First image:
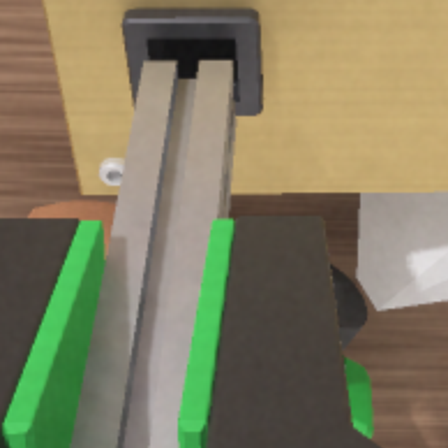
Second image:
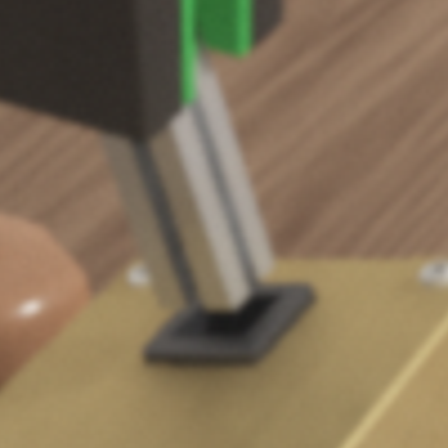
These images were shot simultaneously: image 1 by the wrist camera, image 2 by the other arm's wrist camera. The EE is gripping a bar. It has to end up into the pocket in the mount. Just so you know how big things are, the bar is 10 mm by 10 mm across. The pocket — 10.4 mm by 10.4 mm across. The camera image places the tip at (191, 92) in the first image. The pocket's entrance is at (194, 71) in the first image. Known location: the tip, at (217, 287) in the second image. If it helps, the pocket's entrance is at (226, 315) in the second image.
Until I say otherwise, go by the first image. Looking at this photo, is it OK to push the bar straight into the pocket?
Yes. It's lined up and straight, so slide it straight in.
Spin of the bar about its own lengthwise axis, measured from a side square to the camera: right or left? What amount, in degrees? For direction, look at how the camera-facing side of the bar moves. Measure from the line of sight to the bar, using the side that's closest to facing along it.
10° left
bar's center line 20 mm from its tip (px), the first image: (172, 232)
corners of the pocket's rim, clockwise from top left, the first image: (146, 38), (235, 38), (239, 102), (154, 102)
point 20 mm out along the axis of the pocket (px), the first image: (176, 204)
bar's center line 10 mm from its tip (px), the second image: (191, 210)
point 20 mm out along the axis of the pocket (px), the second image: (174, 159)
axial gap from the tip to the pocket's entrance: 3.7 mm
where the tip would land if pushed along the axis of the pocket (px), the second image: (226, 315)
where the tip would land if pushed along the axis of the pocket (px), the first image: (194, 71)
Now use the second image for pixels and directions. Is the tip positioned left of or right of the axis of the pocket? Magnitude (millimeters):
0.0 mm
